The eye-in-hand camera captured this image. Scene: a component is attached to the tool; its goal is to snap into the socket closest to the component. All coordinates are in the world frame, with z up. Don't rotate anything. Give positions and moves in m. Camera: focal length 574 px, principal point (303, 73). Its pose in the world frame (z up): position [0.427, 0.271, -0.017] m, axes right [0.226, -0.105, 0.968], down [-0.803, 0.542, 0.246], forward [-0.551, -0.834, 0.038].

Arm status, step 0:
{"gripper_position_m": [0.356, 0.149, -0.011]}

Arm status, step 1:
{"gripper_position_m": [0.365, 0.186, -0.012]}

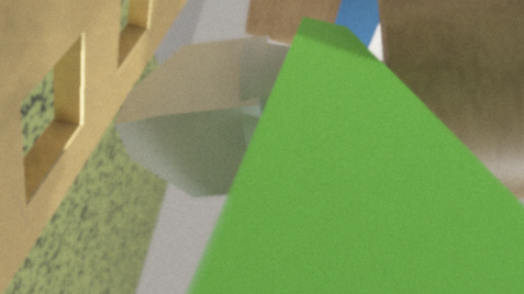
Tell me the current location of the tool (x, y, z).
[0.365, 0.186, -0.012]
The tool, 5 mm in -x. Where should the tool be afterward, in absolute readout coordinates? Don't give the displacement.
[0.360, 0.186, -0.012]
